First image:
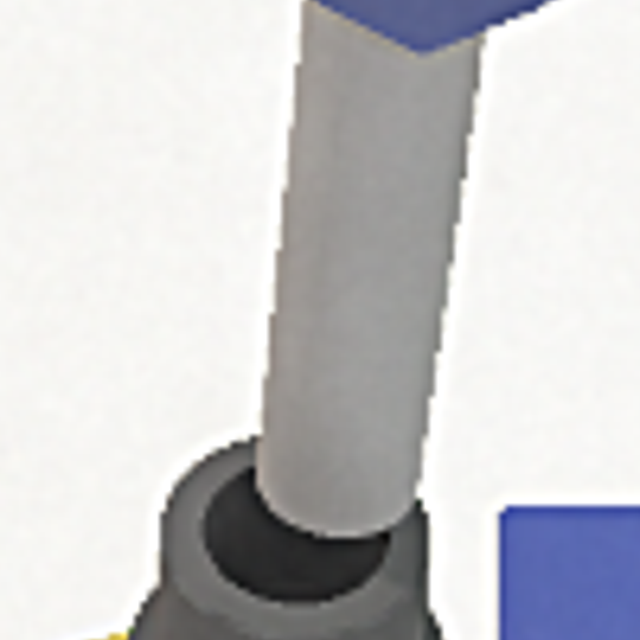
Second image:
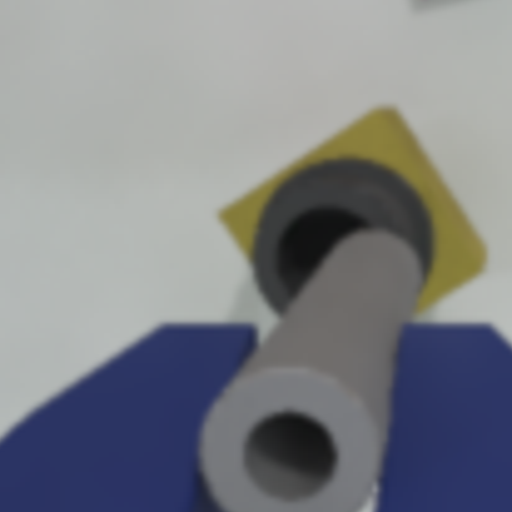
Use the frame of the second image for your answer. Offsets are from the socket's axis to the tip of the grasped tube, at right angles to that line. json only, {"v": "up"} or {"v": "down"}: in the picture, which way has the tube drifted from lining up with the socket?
{"v": "down"}
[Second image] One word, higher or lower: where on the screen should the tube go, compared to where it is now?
higher
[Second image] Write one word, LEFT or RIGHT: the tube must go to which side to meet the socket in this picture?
LEFT
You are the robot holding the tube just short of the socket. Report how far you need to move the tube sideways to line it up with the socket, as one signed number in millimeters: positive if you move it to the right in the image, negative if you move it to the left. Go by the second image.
-4.9 mm
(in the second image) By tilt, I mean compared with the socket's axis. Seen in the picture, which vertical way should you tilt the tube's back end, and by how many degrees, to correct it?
Up, 2°
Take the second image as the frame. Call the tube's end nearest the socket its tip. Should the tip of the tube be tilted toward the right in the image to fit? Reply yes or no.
yes
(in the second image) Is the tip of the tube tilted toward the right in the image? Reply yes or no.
no
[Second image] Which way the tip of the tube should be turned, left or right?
It should be turned to the right.
